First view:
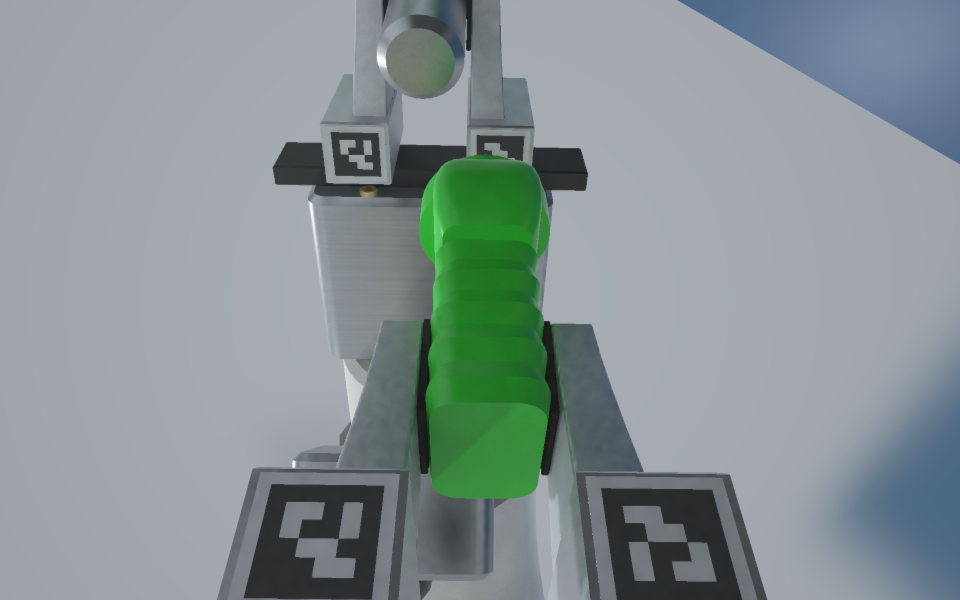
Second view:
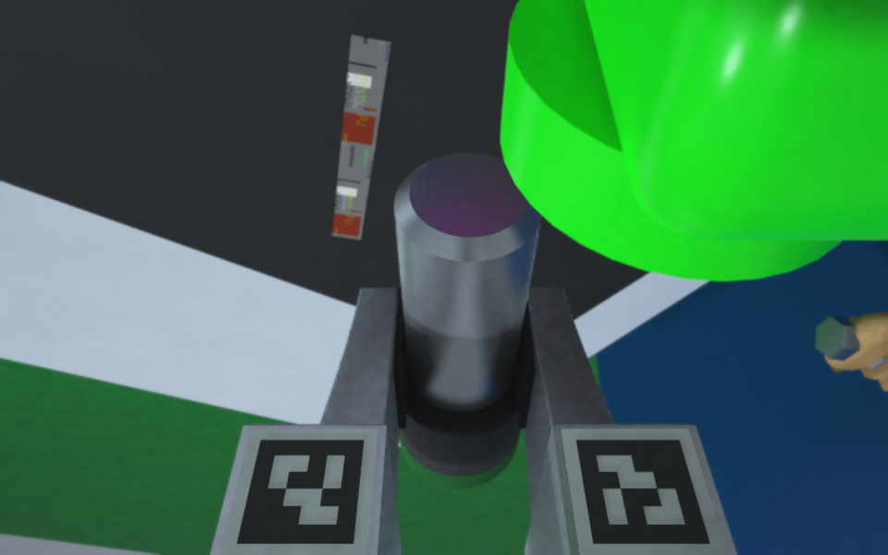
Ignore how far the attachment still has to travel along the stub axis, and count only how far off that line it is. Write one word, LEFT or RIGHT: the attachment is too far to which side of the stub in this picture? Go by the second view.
RIGHT

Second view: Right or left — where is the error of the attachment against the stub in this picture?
Right

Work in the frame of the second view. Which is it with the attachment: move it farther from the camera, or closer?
Move it farther from the camera, 16 mm.
